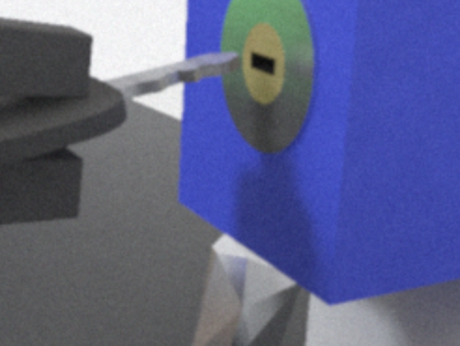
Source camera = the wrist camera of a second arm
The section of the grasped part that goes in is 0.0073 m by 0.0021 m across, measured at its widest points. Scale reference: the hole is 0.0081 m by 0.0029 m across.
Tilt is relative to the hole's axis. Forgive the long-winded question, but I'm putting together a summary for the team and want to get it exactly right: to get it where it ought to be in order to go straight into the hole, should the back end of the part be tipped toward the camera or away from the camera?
Toward

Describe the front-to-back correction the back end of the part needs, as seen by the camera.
Leaning toward the camera

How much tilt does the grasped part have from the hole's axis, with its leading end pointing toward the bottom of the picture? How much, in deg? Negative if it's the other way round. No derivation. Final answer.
-12

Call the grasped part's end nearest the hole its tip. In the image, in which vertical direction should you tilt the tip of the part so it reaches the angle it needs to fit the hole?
Down
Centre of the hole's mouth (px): [263, 63]
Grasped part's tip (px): [236, 59]
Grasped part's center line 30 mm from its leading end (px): [55, 107]
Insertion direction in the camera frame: [0.82, -0.09, 0.57]
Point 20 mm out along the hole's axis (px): [149, 65]
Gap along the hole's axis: 5.2 mm
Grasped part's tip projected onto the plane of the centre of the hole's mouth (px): [264, 59]
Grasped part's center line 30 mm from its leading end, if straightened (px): [50, 62]
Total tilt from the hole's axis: 13°
